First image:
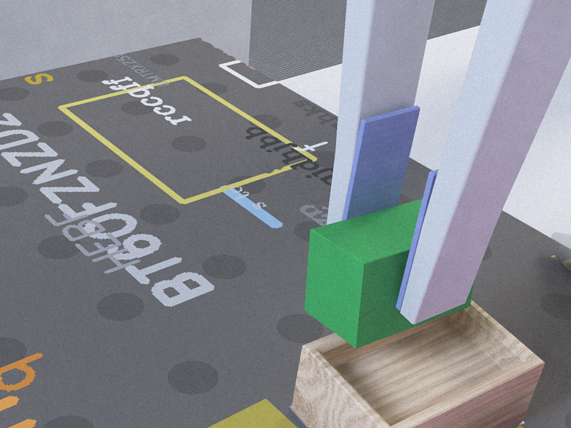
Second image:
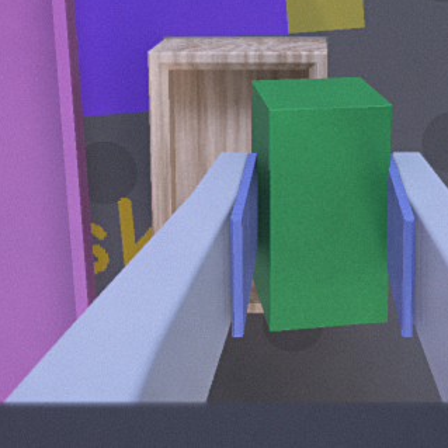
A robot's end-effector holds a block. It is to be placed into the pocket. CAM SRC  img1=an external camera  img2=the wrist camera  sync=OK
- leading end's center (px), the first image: [388, 308]
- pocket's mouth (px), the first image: [425, 353]
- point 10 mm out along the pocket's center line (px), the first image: [433, 323]
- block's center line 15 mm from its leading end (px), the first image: [394, 256]
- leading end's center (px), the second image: [305, 178]
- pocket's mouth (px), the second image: [239, 185]
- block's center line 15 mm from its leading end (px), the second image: [320, 203]
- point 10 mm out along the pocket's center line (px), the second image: [235, 199]
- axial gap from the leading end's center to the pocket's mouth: 5.7 mm
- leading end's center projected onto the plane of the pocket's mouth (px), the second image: [305, 170]
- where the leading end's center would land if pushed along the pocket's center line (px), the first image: [384, 325]
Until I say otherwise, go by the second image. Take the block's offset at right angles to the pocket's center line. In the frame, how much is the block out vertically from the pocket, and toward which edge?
2.9 mm, toward the top edge
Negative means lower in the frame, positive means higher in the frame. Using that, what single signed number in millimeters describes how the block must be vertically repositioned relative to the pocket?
-2.9 mm
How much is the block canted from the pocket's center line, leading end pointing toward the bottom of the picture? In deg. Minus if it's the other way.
-3
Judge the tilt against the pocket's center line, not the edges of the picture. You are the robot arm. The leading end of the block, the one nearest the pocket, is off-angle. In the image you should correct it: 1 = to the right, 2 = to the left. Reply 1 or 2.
1
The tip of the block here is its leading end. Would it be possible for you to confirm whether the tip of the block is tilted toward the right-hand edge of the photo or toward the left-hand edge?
It is tilted toward the left-hand edge.
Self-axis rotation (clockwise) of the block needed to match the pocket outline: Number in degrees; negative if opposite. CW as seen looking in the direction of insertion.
0
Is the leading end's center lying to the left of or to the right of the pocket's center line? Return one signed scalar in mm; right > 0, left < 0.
+12.9
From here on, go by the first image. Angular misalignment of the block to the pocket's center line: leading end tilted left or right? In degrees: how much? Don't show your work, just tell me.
6° right
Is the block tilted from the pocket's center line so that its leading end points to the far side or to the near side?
near side
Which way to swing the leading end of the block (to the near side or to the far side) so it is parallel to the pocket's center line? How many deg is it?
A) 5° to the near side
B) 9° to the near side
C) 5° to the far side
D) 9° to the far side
D
